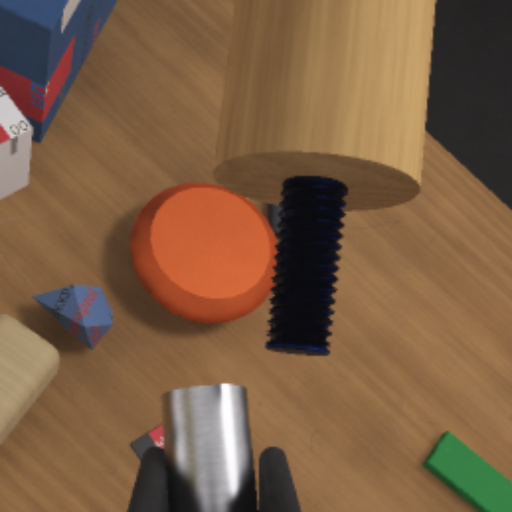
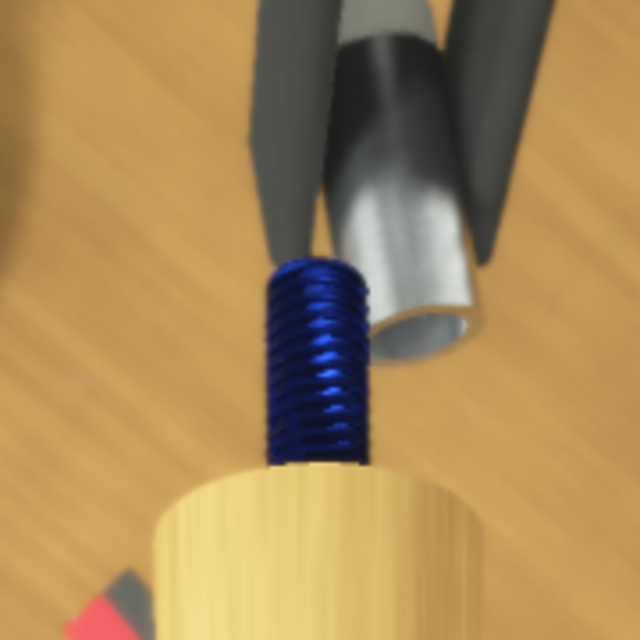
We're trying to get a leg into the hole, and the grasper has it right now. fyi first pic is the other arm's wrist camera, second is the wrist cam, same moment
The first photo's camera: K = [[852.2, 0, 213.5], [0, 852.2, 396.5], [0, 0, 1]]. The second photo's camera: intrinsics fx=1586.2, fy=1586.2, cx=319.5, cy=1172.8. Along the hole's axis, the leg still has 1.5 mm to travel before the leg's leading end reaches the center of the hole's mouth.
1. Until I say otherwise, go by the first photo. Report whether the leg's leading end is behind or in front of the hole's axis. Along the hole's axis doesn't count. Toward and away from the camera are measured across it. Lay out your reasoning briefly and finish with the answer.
The first photo: leading end at (297, 352), hole at (203, 392)
The second photo: leading end at (316, 287), hole at (416, 336)
Let g be the gap along the axis, d the offset away from the first photo's camera, and s the offset to the right in the first photo
s ≈ 12.1 mm
In the first photo it looks 3.8 mm out along the axis: 0.99 g - 0.16 d + 0.01 s = 3.8
In the second photo it looks -4.8 mm out along the axis: 0.93 g + 0.34 d - 0.12 s = -4.8
Solving: g = 1.5 mm, d = -13.9 mm
Final answer: in front
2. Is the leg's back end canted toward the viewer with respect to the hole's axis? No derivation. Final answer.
yes
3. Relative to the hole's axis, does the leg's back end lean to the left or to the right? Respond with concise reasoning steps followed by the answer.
Leading end at (297, 352)
30 mm back along its center line: (323, 99)
If it were straight, that would be at (271, 113)
The difference has a component of 50.5 px to the right
At about 8.36 px/mm, that's 50.5 / 8.36 = 6.0 mm
Its back end leans asin(6.0 / 30) = 12° that way, so its leading end points to the left
Final answer: right
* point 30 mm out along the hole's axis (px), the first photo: (184, 180)
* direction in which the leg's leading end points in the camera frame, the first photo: [-0.11, 0.99, -0.02]
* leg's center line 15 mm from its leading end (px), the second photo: (318, 483)
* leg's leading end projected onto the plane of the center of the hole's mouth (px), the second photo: (312, 266)
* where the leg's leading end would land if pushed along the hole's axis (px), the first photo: (298, 364)
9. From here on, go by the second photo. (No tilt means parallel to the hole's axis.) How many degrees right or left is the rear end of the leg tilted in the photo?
9° left.
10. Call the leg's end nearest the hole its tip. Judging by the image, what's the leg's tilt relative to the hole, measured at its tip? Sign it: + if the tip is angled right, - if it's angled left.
9°
